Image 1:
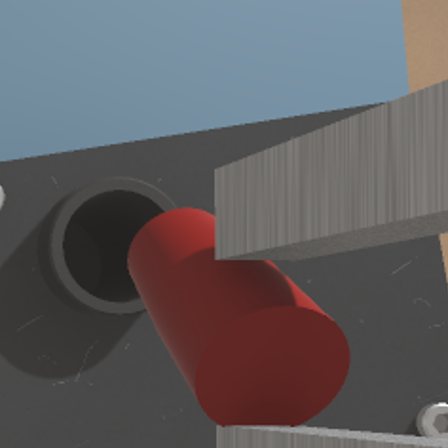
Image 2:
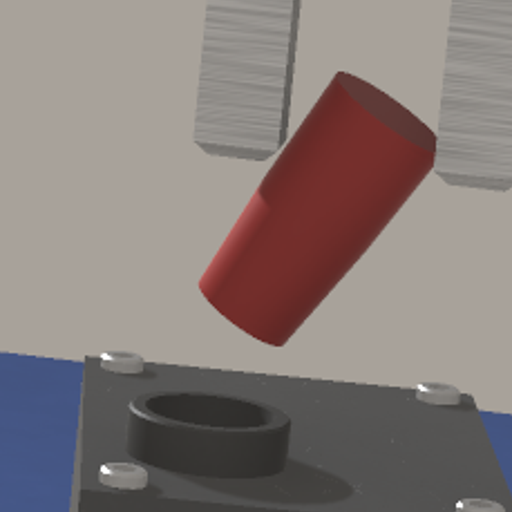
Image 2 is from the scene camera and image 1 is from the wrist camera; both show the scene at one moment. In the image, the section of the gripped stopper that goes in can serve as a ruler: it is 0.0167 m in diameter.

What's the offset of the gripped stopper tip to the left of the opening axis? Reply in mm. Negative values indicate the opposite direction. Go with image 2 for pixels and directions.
-2.8
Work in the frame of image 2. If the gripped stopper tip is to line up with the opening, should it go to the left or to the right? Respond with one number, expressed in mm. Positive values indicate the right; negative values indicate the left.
-2.8
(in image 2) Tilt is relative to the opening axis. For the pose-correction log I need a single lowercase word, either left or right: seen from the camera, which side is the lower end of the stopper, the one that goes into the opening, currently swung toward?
left
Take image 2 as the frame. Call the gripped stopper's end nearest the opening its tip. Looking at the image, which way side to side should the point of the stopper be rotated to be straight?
Right
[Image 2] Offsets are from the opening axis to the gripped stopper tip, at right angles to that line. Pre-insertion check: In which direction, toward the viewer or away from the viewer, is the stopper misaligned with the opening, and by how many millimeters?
Away from the viewer, 3.4 mm
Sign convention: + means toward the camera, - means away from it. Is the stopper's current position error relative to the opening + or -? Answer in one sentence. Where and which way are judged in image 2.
The error is -.
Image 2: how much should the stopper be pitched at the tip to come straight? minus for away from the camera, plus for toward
+5°
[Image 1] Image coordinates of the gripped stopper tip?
x=178, y=253
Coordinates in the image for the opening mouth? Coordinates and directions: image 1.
x=119, y=246
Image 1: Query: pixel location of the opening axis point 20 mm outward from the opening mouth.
x=171, y=231
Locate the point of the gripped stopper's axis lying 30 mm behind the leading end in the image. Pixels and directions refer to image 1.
x=258, y=355
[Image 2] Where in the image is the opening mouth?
x=210, y=410
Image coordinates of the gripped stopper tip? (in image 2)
x=241, y=312
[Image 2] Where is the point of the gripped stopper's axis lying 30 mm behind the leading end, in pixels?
x=372, y=137
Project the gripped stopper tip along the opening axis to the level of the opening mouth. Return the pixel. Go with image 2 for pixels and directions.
x=231, y=407
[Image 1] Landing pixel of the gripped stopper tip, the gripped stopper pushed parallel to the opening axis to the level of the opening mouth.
x=144, y=261
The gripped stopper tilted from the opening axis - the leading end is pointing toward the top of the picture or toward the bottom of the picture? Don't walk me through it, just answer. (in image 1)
up
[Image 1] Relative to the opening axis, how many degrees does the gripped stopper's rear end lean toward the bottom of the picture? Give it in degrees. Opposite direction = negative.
28
